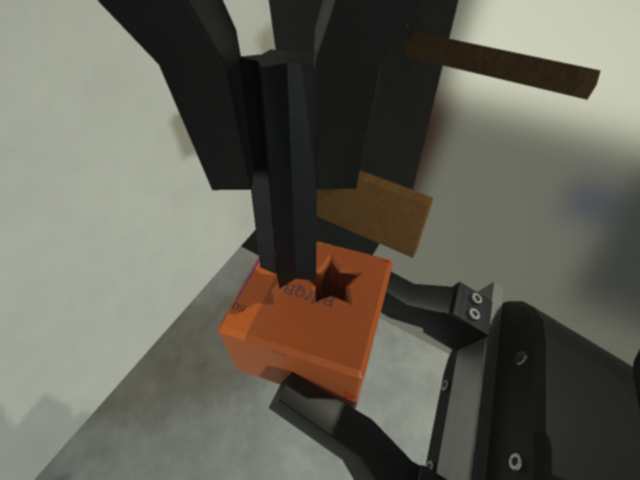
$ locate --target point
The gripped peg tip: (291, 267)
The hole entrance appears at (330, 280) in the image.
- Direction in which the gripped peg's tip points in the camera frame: [-0.01, 0.79, 0.61]
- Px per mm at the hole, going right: 3.0
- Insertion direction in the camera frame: [0.00, 0.66, 0.75]

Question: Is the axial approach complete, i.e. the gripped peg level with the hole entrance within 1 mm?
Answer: No
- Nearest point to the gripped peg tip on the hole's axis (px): (331, 259)
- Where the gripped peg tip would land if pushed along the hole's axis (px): (293, 288)
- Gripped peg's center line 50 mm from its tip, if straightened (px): (275, 110)

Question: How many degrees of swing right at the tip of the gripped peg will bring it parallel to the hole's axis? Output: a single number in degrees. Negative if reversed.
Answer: 1

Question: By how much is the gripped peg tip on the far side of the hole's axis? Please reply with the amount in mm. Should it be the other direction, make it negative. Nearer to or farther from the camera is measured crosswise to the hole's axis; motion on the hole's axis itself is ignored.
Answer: -2.6

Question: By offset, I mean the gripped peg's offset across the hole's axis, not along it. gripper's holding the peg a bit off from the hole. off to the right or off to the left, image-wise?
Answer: to the left

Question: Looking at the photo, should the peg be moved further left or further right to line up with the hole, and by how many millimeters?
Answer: Further right, 12.2 mm

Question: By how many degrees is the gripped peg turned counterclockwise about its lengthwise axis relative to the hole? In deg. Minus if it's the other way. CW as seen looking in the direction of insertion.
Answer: 19

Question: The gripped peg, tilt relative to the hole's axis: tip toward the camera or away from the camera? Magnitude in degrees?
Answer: Toward, 11°

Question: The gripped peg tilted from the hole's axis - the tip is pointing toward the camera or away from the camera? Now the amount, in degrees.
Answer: Toward, 11°
